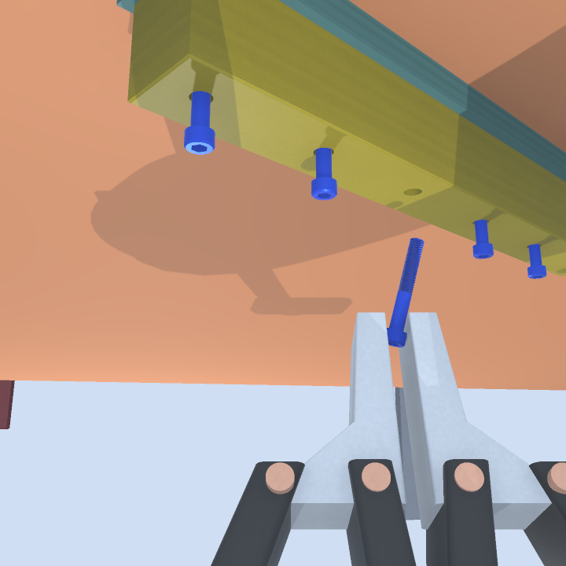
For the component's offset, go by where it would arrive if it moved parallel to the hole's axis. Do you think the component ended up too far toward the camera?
Yes
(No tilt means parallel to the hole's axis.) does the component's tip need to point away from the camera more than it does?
no
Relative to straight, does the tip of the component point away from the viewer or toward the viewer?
away
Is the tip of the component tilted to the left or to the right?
The tip is tilted to the right.
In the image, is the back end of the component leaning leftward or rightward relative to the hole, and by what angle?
Leftward, 15°
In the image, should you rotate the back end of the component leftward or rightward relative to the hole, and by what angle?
Rightward, 15°
